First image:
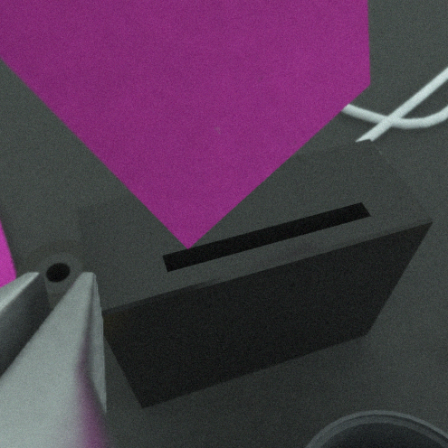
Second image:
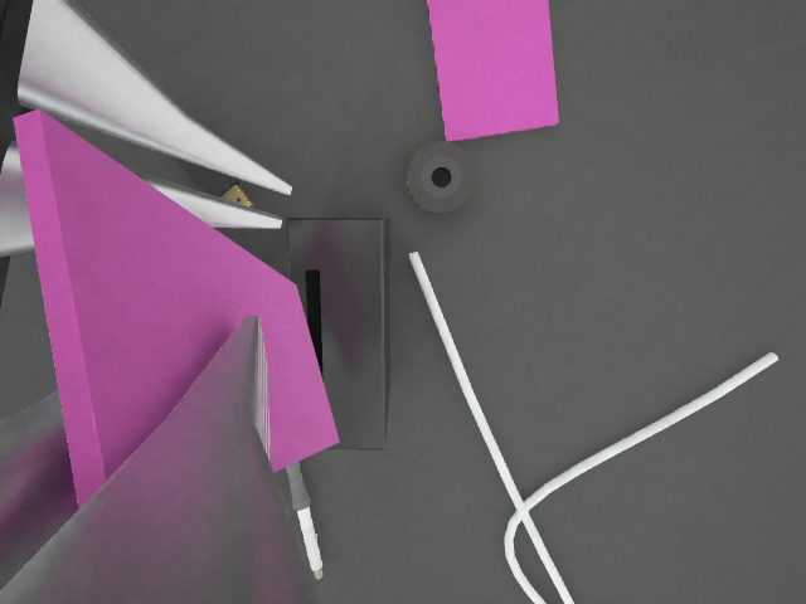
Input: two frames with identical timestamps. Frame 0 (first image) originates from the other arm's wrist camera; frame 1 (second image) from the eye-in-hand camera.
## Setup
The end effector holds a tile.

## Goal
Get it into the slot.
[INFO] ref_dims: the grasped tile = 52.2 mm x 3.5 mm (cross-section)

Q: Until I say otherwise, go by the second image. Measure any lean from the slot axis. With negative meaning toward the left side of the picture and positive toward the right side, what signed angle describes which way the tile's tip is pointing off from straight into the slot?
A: +5°
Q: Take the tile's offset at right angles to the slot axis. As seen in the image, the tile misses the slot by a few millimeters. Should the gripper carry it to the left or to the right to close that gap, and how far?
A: To the left, 3.1 mm
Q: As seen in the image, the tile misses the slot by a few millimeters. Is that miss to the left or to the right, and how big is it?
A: To the right, 3.1 mm
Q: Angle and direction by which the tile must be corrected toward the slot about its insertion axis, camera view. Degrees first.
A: 19° clockwise
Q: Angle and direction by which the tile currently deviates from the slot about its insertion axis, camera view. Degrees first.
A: 19° counterclockwise
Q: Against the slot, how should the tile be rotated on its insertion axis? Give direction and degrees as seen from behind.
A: Clockwise 19°
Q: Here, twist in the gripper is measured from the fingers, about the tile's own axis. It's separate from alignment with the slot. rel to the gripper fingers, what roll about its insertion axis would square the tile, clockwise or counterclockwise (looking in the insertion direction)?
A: clockwise
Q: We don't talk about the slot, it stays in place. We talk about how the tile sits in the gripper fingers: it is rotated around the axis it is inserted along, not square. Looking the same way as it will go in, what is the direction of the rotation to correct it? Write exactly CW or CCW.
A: CW
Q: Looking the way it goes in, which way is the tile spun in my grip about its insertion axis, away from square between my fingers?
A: Counterclockwise
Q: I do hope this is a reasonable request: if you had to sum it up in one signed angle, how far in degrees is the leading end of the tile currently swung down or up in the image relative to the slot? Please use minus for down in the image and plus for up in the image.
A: -21°
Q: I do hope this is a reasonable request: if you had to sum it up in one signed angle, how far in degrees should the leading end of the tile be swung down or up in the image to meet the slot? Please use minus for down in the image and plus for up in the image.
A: +21°
